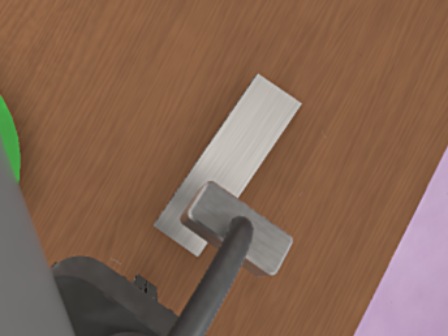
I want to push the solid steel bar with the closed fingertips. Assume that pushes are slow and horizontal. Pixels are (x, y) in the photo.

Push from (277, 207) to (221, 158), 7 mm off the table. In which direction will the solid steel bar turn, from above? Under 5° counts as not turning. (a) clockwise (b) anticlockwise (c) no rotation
c
